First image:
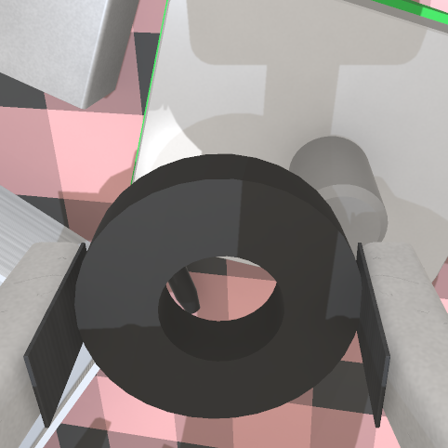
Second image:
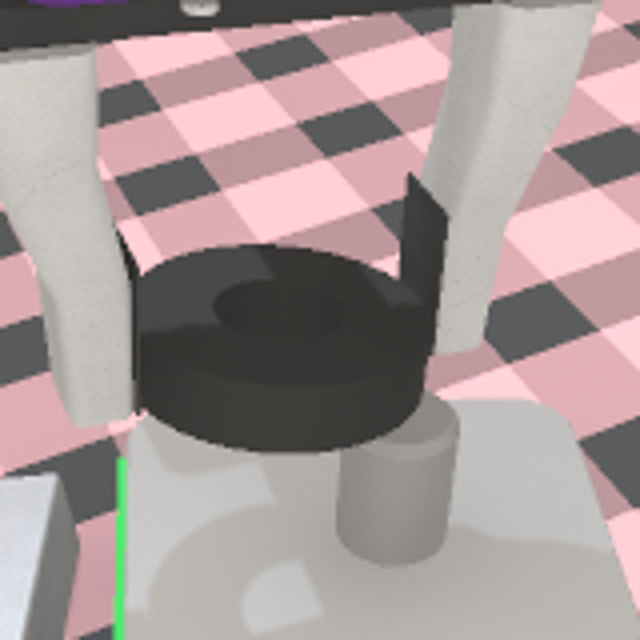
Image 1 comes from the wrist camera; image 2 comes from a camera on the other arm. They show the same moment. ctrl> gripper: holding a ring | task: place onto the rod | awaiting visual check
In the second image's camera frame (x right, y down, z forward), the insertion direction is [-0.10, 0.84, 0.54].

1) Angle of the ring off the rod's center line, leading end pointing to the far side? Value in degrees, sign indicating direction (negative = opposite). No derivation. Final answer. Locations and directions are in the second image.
-7.4

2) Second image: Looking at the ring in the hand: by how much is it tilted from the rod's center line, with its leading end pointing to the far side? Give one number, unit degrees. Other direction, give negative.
-7.4

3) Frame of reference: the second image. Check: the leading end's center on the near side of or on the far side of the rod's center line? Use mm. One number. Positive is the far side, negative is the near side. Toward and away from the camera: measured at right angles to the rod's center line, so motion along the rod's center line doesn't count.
-10.8

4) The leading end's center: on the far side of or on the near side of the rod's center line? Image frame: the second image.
near side

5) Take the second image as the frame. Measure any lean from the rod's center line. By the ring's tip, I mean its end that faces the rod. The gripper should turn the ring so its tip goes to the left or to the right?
So the tip goes to the right.
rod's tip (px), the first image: (340, 230)
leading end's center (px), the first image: (221, 274)
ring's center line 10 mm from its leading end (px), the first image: (221, 304)
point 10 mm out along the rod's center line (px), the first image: (346, 258)
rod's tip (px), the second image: (402, 413)
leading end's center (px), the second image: (275, 374)
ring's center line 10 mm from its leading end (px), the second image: (279, 321)
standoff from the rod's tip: 14.8 mm
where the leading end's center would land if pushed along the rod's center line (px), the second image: (271, 443)
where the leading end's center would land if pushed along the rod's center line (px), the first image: (226, 232)
